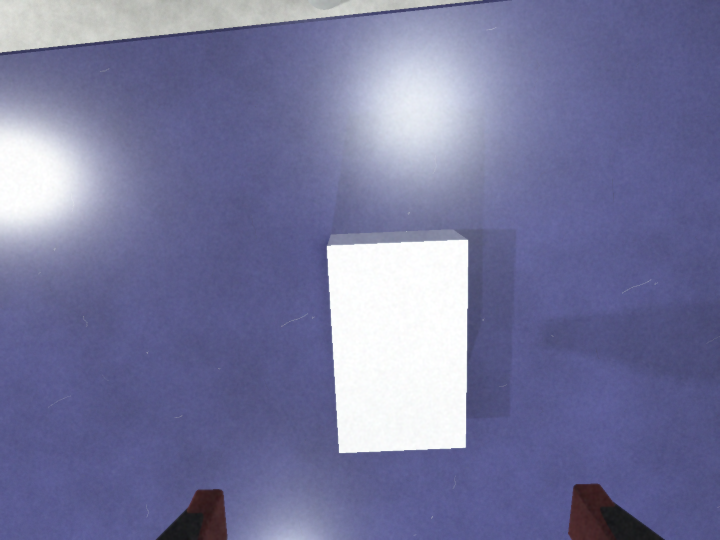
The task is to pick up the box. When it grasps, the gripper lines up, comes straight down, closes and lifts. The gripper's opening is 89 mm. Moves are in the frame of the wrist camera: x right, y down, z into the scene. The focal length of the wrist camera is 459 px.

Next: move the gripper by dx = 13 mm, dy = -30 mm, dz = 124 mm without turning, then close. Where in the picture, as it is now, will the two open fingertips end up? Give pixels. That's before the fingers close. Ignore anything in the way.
(319, 332) and (487, 330)

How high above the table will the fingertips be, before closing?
20 mm

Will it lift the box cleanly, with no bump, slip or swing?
Yes
